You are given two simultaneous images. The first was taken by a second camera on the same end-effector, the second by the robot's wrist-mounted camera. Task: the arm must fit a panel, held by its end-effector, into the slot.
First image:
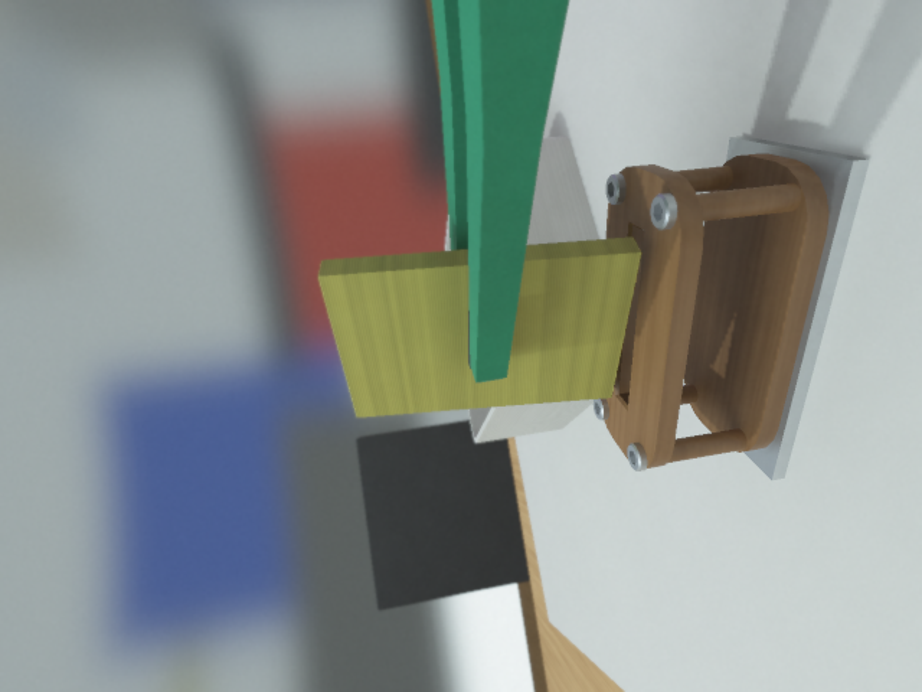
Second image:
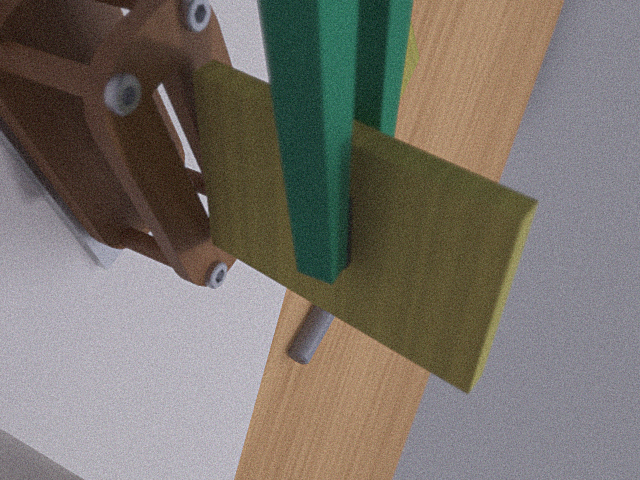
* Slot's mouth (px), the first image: (628, 321)
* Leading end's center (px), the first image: (622, 325)
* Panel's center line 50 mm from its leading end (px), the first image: (392, 342)
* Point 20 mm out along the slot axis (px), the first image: (540, 333)
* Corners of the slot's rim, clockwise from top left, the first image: (629, 225), (642, 232), (626, 407), (616, 394)
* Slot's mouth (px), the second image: (199, 162)
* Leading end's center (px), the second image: (212, 160)
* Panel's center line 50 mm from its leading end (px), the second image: (437, 277)
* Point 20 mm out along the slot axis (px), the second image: (287, 194)
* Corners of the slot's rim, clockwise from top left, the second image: (174, 72), (232, 213), (218, 233), (154, 95)
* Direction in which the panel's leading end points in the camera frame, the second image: [-0.80, -0.43, 0.41]
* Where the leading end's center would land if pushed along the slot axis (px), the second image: (203, 156)
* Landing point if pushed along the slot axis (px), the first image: (631, 324)
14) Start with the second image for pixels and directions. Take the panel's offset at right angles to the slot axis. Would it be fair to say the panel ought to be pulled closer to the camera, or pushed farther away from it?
pulled
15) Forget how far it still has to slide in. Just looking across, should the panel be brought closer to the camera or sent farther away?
closer
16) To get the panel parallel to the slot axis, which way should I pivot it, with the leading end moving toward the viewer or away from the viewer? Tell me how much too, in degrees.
Toward, 3.9 degrees
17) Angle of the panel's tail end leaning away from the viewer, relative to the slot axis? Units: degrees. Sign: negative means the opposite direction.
-3.9
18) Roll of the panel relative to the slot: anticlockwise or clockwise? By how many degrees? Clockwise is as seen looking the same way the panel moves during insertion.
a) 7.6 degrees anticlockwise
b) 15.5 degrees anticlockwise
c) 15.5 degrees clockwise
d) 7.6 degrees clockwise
c
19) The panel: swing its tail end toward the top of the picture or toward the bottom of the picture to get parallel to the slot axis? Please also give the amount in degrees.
Up, 6.6 degrees
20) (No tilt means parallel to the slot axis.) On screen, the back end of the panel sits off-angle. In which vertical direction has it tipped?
Down
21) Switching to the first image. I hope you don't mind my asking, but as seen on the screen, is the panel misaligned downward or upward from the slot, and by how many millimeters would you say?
Downward, 0.6 mm
